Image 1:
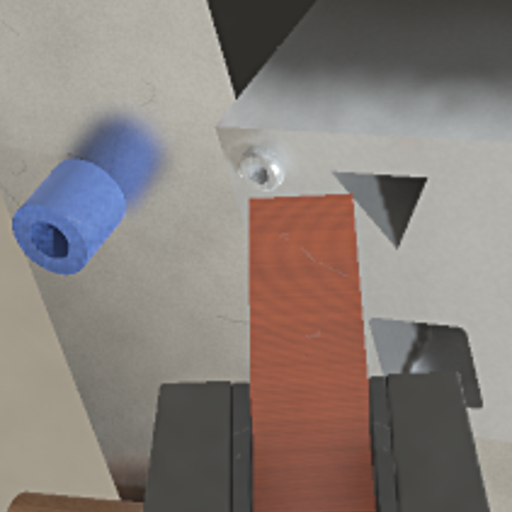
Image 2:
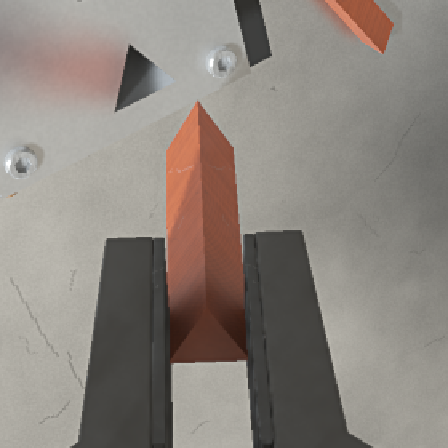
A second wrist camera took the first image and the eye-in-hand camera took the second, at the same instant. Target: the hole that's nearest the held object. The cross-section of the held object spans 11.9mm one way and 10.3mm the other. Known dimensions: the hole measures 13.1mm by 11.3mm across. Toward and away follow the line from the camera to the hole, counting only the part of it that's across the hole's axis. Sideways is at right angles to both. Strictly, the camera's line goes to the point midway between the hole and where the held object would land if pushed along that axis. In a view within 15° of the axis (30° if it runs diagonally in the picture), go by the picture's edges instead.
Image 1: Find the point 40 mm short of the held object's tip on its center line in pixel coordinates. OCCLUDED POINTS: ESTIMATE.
[311, 444]
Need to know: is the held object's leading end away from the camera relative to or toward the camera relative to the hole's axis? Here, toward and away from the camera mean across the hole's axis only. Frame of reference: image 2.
Away
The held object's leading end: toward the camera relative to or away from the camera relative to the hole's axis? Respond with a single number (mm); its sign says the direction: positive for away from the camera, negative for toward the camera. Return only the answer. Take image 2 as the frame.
7.4
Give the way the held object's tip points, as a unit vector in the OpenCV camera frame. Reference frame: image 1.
[0.01, -0.62, 0.78]
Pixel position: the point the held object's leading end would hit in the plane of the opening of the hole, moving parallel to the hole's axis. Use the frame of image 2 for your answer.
[163, 103]
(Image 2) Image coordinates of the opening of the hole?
[140, 79]
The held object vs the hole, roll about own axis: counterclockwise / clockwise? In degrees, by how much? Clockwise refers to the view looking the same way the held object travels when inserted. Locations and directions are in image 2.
Clockwise, 11.2 degrees
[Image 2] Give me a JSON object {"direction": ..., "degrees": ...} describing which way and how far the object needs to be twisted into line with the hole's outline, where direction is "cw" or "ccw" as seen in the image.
{"direction": "ccw", "degrees": 11.2}
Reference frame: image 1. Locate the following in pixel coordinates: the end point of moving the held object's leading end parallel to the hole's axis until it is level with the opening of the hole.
[351, 152]
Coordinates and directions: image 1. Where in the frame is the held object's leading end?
[301, 221]
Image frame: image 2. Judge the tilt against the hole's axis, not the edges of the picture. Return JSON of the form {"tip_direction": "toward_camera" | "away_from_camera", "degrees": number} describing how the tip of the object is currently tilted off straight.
{"tip_direction": "away_from_camera", "degrees": 13.6}
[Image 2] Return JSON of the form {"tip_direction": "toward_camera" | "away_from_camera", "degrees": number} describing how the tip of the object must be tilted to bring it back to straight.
{"tip_direction": "toward_camera", "degrees": 13.6}
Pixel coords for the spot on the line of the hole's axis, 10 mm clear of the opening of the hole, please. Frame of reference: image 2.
[165, 100]
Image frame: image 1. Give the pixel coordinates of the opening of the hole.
[384, 200]
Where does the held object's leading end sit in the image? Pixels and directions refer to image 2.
[199, 133]
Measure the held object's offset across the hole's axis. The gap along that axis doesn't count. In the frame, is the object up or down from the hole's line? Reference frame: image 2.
It's down from the line in the frame.
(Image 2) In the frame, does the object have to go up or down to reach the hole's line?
It has to go up in the frame.
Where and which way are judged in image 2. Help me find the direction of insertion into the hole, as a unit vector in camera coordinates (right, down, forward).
[-0.44, -0.46, 0.78]
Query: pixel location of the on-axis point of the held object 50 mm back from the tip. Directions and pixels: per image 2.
[207, 325]
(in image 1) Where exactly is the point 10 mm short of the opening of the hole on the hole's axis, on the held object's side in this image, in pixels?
[351, 249]
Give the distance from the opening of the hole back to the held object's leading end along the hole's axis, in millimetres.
13.9 mm
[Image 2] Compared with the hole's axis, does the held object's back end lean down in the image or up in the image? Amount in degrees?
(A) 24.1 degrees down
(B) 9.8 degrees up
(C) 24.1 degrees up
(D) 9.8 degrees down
A
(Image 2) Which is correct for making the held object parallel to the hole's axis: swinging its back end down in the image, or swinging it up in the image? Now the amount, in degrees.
Up, 24.1 degrees
